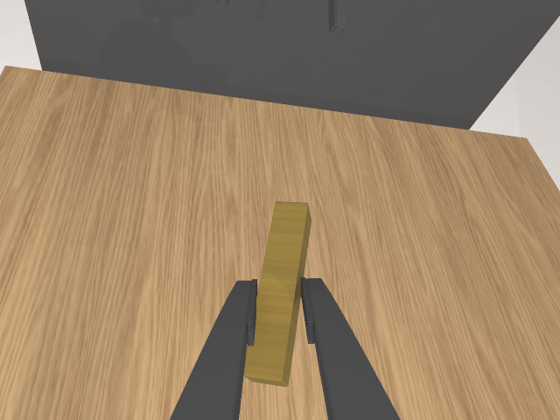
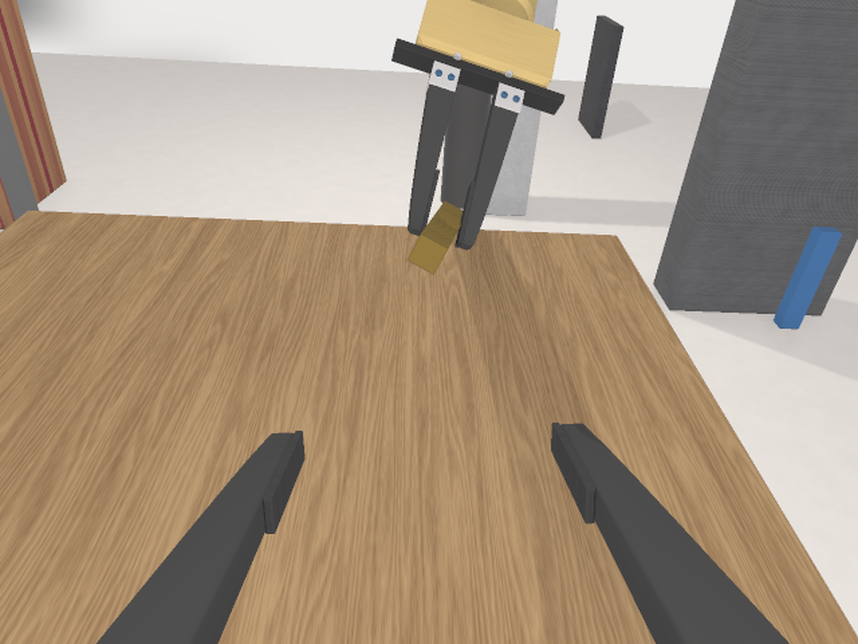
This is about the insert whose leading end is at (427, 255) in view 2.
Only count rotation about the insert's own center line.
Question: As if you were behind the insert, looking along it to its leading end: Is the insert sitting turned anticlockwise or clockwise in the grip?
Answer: Anticlockwise

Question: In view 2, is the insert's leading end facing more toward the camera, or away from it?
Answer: Toward

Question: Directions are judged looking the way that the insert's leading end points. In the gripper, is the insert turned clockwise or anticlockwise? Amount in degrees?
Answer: Anticlockwise, 9.5°
